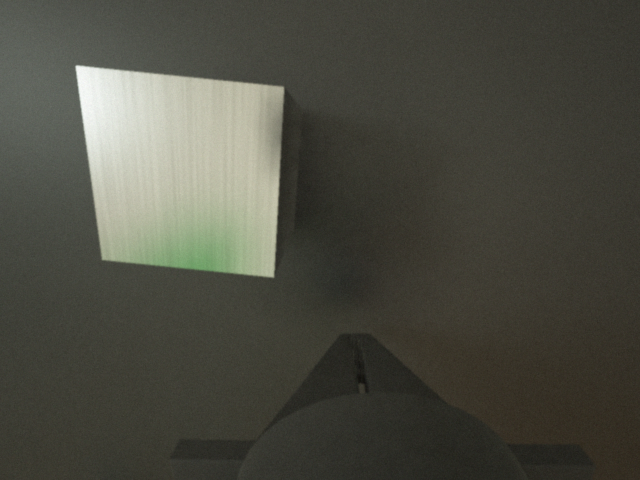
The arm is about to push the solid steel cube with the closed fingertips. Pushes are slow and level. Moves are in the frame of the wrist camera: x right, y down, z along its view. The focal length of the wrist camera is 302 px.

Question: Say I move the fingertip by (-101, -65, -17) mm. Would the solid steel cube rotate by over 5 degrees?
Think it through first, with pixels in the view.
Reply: The push goes from (355, 337) to (102, 184).
In the view, it goes mostly left.
The center of mass is at (217, 172). Projected to the push's height, it's at (228, 170).
The push's line passes below the center of mass.
Pushing left, below the center of mass, turns it clockwise.
Answer: Yes
